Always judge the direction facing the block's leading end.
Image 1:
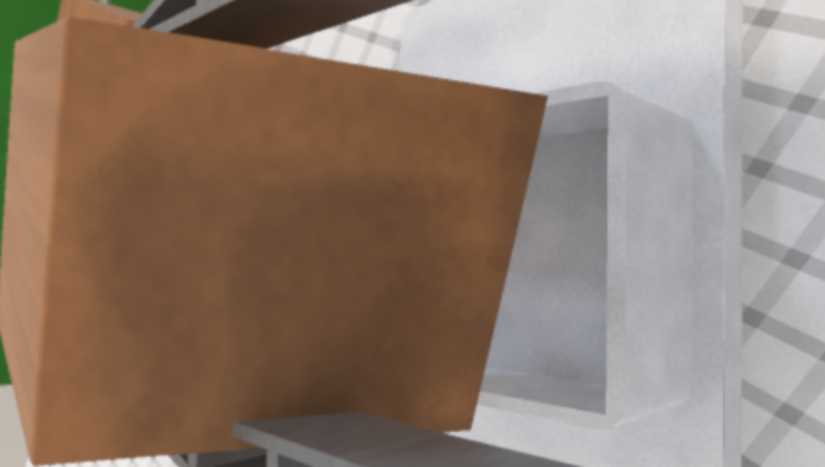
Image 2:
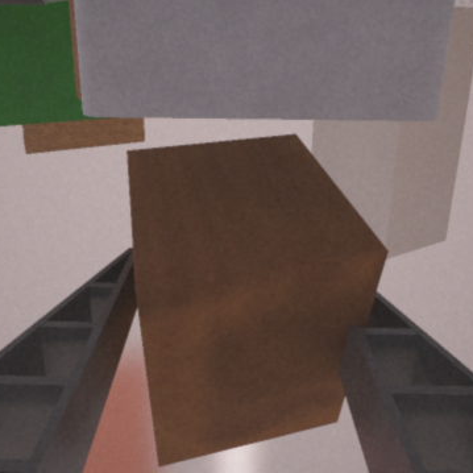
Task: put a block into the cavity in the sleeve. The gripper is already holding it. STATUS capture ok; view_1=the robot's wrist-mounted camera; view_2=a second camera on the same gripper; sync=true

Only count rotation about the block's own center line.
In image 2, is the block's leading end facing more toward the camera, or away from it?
Toward
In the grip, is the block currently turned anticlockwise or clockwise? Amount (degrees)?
Anticlockwise, 14°
